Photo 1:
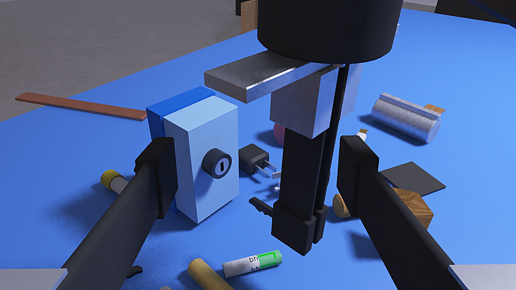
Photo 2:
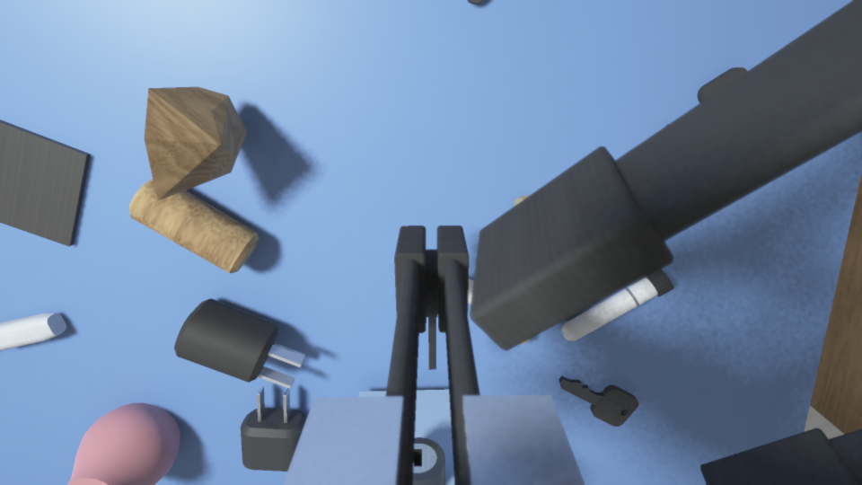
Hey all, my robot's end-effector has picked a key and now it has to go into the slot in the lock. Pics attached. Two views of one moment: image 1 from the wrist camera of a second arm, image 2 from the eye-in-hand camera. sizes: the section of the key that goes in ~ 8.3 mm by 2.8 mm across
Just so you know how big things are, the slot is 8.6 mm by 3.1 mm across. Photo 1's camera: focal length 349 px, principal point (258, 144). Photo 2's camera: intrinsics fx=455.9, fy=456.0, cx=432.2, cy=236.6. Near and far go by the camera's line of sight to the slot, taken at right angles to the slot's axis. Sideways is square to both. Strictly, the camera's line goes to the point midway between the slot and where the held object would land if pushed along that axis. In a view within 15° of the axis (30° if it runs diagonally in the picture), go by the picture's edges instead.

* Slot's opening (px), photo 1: (222, 166)
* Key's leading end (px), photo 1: (250, 200)
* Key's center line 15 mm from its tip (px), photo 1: (266, 210)
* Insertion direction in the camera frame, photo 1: [-0.75, -0.38, 0.54]
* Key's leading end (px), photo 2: (432, 367)
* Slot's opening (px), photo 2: (418, 457)
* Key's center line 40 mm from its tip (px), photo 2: (431, 269)
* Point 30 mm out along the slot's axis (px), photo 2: (416, 392)
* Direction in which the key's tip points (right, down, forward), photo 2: [0.01, 0.94, 0.33]
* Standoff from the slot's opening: 0.034 m
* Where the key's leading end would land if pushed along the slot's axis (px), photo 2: (433, 441)
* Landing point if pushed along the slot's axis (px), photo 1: (216, 178)
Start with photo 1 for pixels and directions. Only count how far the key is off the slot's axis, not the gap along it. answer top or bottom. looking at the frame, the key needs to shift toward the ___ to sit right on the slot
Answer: top
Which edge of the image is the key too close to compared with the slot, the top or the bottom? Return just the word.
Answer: bottom
